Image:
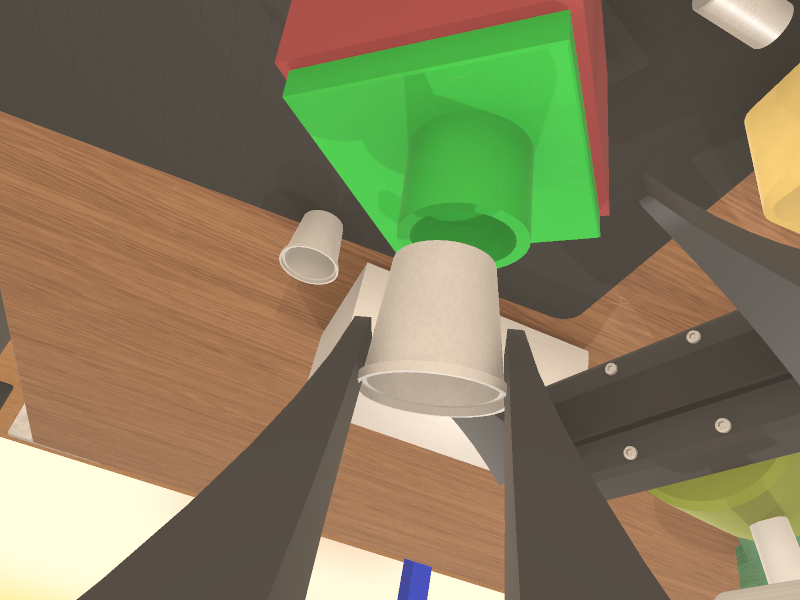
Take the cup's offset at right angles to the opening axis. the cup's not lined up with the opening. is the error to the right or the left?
to the left
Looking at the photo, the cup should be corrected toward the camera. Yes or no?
No
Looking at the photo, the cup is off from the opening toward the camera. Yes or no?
Yes
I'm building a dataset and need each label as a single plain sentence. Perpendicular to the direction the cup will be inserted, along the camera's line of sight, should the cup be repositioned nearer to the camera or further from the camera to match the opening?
It should be repositioned further from the camera.
